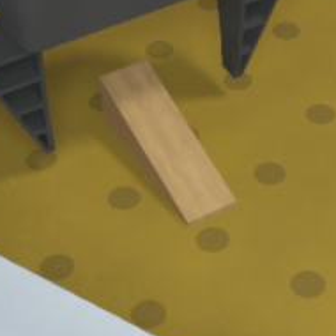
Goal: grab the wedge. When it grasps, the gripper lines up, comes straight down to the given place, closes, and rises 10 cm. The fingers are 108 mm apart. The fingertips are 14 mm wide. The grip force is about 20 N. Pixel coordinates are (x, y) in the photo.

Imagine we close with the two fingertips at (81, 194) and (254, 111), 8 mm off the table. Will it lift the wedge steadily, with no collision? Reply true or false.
true
